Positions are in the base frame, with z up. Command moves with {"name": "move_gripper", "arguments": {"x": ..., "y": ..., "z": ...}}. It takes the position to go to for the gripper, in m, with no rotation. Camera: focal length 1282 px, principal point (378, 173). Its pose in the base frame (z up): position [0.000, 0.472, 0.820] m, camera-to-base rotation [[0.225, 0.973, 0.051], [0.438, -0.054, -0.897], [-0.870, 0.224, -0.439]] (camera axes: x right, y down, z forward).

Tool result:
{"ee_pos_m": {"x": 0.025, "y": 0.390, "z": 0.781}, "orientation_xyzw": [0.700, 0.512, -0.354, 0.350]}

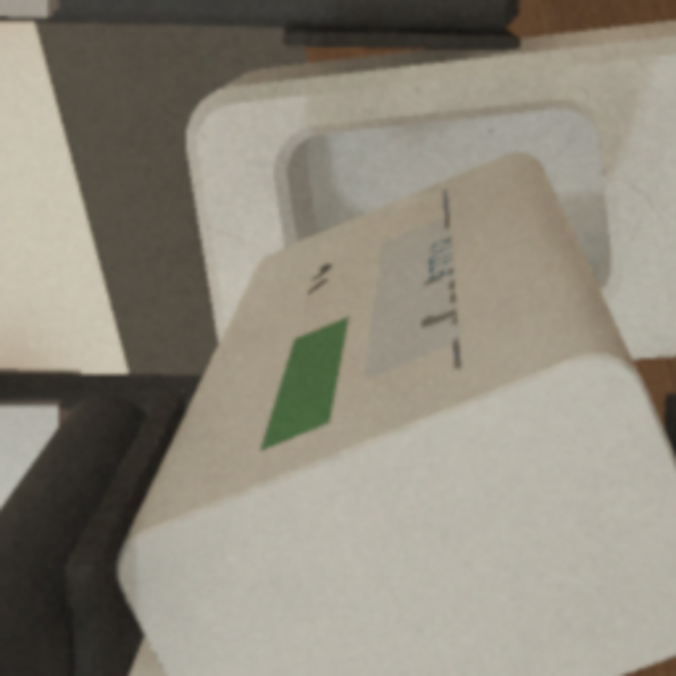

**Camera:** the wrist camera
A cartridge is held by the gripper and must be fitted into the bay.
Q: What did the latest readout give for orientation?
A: [0.700, 0.512, -0.354, 0.350]

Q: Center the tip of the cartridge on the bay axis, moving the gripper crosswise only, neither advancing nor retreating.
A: {"name": "move_gripper", "arguments": {"x": 0.022, "y": 0.392, "z": 0.780}}
